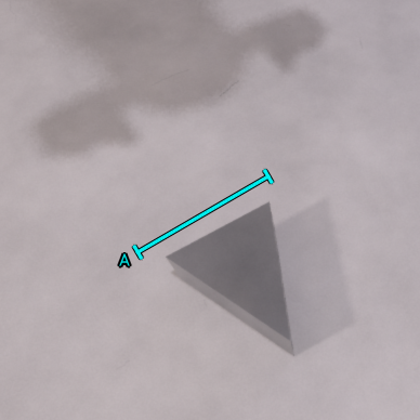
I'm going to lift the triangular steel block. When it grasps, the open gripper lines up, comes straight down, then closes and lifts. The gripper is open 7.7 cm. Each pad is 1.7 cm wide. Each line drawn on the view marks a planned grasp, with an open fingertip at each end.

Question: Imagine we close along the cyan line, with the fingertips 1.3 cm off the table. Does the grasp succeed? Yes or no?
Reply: No
